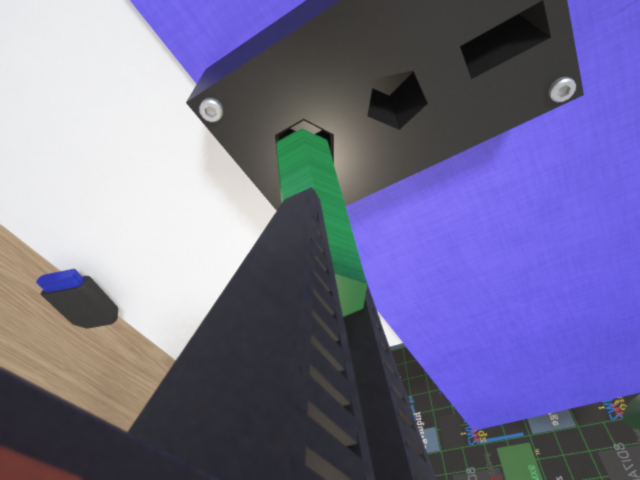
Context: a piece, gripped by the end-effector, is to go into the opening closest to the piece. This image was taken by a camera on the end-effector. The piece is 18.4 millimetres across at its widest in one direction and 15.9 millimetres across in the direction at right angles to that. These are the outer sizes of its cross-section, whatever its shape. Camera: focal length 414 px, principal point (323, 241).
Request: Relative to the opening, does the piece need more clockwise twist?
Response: No.

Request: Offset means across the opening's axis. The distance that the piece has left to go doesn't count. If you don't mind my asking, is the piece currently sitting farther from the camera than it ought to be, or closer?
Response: farther

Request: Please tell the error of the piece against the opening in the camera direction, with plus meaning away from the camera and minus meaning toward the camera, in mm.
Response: +0.8 mm

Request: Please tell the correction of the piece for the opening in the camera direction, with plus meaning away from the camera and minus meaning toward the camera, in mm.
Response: -0.8 mm

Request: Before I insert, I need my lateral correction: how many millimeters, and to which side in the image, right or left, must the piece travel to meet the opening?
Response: 0.9 mm, right

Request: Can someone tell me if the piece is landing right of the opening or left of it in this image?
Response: It's landing left of it.

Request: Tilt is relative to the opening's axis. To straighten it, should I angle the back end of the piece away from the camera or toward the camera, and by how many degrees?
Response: Toward the camera, 2.2 degrees

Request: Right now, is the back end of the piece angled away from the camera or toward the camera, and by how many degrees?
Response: Away from the camera, 2.2 degrees

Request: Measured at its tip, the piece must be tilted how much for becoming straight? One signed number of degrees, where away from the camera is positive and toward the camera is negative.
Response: +2.2°

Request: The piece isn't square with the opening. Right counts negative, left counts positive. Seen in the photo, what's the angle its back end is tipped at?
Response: -8.3°

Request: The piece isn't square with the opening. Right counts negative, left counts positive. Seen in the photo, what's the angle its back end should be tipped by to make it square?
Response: 8.3°

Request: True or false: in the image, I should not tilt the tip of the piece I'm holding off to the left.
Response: True
